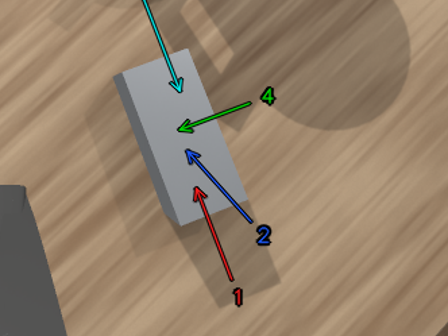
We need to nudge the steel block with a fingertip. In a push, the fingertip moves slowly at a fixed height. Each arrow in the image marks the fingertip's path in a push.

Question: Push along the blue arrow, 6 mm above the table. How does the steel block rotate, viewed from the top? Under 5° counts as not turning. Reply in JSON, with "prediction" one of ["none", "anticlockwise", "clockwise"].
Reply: {"prediction": "none"}
